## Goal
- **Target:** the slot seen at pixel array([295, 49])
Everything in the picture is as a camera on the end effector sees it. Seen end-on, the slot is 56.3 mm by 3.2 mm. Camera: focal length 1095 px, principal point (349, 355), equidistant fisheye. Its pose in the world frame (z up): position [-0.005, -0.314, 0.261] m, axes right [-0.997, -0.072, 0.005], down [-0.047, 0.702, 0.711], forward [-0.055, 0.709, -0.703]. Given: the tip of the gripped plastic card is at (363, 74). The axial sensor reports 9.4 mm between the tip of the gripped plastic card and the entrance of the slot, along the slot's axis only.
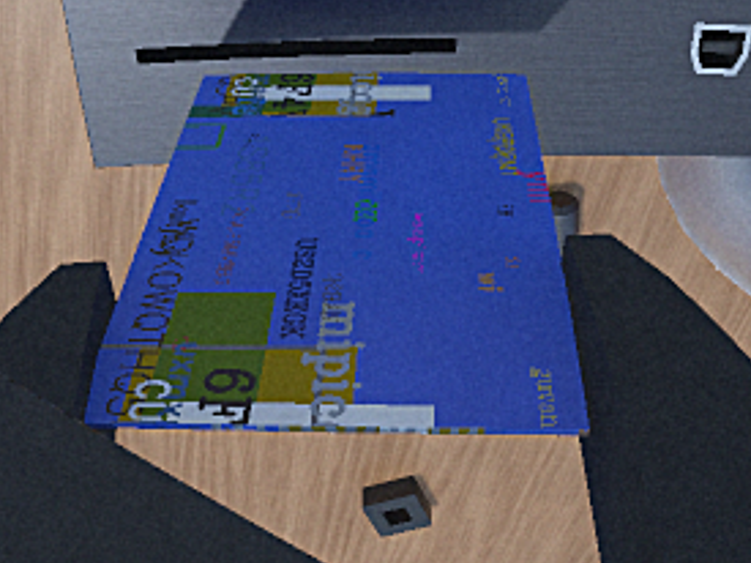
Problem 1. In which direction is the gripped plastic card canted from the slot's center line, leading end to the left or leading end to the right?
right
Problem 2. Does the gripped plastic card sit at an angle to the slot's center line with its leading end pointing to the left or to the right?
right
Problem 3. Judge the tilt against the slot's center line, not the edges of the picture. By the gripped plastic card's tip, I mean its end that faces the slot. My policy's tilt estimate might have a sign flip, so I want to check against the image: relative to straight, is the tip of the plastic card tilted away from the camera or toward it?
The tip is tilted away from the camera.
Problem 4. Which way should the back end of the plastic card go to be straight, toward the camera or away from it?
Away from the camera, by 6°.
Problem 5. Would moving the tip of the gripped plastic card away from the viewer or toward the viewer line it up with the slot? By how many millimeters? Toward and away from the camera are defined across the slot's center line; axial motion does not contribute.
away, 0.5 mm
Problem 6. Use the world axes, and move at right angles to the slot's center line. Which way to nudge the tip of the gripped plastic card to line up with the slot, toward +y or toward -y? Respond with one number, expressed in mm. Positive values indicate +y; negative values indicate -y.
1.0
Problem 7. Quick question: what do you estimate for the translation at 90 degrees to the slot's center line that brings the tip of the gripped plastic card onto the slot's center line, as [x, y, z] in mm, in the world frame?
[11.8, 1.0, 0.0]
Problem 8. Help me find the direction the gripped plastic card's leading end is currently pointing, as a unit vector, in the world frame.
[-0.07, 0.10, -0.99]
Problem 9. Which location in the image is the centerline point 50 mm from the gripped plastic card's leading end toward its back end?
(347, 237)
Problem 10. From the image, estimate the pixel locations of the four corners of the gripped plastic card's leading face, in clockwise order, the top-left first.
(212, 74), (517, 74), (517, 78), (212, 79)
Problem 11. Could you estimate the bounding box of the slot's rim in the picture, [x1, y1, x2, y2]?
[135, 37, 457, 64]
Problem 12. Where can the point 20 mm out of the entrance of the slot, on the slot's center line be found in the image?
(290, 110)
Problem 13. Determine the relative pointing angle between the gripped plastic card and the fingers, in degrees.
12°
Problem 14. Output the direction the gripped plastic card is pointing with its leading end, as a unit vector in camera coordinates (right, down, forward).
[0.05, -0.63, 0.77]
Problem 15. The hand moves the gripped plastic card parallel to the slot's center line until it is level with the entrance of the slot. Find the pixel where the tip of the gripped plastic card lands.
(363, 47)
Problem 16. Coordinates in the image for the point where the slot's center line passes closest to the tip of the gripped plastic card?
(293, 76)
